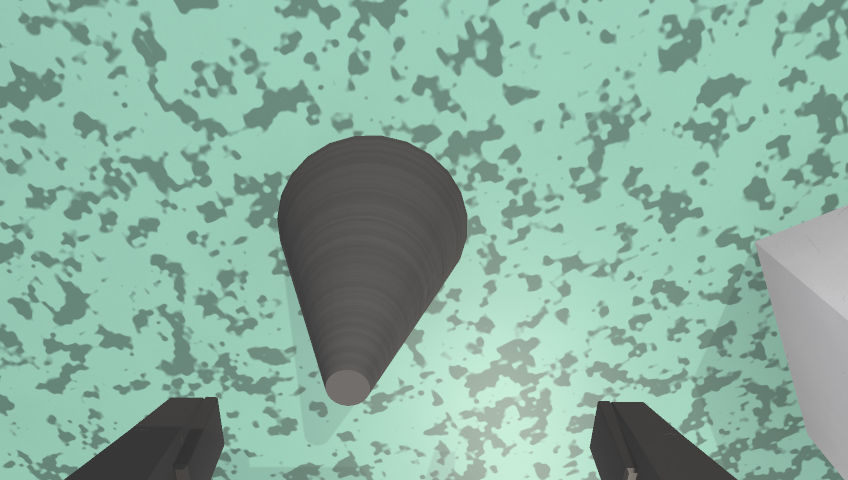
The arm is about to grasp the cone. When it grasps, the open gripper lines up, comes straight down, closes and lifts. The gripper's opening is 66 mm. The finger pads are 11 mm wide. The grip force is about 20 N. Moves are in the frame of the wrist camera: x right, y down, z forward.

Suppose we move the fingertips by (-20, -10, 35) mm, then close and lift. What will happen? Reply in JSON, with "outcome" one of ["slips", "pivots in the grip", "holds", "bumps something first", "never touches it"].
{"outcome": "holds"}

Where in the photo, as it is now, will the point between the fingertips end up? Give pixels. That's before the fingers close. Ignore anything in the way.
(325, 332)

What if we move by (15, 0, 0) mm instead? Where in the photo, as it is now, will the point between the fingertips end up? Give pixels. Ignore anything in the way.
(490, 421)

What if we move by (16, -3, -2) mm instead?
(498, 408)

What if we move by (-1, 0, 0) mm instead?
(401, 421)
